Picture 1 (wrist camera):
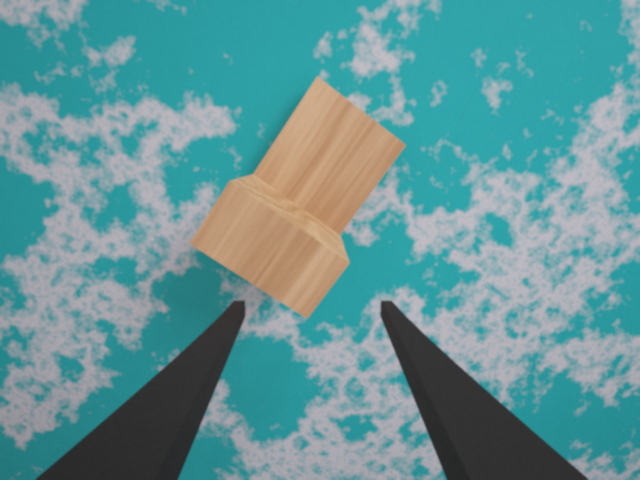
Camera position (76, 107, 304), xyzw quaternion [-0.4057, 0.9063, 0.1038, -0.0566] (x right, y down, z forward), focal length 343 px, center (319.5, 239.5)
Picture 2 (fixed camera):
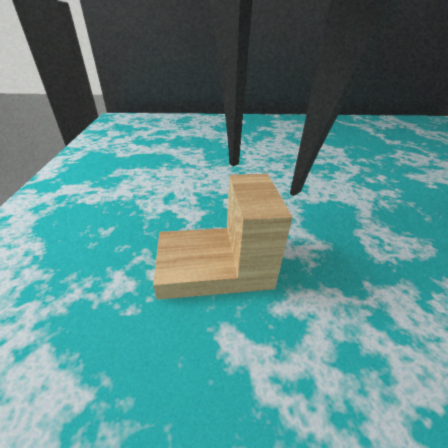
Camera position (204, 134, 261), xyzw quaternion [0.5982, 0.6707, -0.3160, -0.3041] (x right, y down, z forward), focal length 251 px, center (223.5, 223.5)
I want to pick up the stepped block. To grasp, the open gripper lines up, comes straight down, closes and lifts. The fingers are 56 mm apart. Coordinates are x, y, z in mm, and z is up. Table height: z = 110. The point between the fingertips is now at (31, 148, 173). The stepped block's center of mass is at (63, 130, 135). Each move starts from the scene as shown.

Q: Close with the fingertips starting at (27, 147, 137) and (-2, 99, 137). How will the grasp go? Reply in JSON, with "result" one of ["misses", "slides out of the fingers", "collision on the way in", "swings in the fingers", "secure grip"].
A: {"result": "collision on the way in"}

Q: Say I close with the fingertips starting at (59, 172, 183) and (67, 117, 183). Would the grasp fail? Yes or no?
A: Yes

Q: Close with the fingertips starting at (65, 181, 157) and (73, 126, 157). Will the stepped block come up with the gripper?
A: Yes

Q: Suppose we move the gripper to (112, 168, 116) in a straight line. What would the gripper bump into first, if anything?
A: The stepped block

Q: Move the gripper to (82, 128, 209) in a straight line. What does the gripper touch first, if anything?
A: Nothing

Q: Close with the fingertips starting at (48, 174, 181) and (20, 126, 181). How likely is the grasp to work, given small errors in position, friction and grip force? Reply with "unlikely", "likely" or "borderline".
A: unlikely
